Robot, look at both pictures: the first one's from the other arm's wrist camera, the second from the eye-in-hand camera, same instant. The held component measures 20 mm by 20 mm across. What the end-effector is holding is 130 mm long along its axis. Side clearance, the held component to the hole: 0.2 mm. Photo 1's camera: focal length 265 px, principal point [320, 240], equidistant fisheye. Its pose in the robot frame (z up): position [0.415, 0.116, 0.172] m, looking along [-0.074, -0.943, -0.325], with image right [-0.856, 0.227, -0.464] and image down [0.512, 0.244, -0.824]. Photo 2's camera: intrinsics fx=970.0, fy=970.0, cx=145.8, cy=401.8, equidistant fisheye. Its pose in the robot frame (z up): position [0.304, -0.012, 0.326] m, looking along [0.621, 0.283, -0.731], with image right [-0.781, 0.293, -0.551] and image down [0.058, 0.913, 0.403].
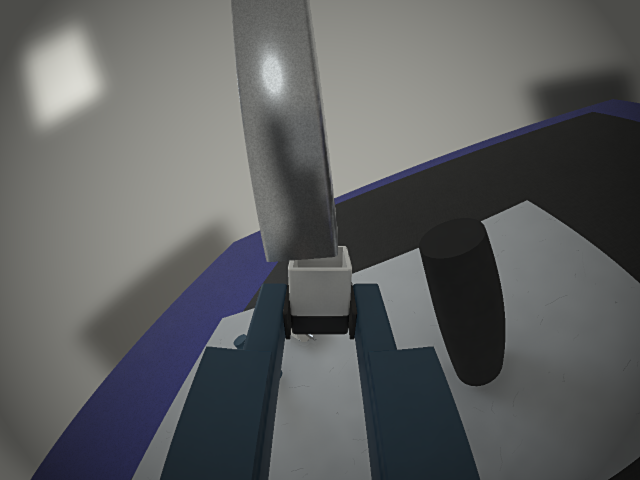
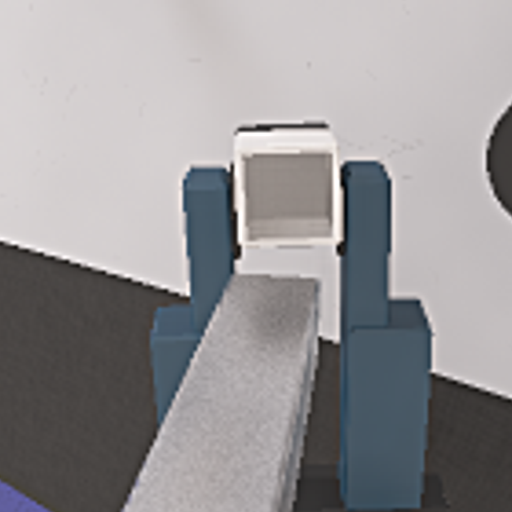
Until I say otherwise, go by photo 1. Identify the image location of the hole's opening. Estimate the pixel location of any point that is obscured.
[319, 256]

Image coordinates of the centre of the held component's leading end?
[305, 245]

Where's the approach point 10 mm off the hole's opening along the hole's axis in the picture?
[319, 233]

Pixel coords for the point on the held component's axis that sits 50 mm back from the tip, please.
[282, 76]

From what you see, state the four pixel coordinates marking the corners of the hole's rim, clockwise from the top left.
[297, 247], [342, 247], [347, 267], [292, 267]

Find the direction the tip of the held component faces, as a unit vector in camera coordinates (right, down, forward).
[0.12, 0.93, 0.34]

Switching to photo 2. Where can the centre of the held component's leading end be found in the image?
[274, 318]

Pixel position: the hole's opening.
[288, 196]

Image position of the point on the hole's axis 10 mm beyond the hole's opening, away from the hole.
[290, 206]

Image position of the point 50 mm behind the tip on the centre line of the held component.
[245, 415]

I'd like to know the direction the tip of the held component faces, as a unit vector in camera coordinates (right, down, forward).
[0.22, -0.42, 0.88]

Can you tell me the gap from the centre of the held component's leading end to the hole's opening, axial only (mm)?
14.4 mm

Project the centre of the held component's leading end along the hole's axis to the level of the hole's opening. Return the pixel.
[273, 297]

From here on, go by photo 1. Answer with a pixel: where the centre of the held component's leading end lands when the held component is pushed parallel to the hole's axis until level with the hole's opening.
[306, 286]

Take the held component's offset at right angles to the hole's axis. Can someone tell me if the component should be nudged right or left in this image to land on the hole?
It should be nudged right.

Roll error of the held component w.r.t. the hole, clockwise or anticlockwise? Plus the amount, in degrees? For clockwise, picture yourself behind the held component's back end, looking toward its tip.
clockwise, 4 degrees

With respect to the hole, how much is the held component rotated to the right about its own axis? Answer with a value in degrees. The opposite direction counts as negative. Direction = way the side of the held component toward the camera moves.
-4

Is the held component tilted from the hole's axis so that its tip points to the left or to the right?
right

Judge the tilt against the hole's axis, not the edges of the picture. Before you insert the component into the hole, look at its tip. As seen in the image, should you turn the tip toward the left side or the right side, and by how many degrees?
The left side, 7 degrees

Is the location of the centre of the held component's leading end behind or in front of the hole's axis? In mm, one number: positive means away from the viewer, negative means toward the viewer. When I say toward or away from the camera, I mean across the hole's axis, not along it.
-24.1

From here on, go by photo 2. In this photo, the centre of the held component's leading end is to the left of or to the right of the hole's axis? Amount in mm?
left, 5.9 mm

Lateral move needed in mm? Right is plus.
5.9 mm
